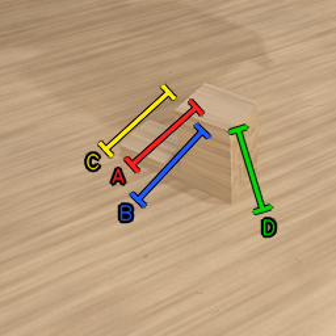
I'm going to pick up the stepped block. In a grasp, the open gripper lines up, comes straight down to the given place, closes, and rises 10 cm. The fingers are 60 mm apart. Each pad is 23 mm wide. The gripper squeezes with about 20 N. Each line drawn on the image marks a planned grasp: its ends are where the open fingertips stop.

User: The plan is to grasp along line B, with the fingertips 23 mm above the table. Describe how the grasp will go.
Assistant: A finger hits the stepped block on the way in.
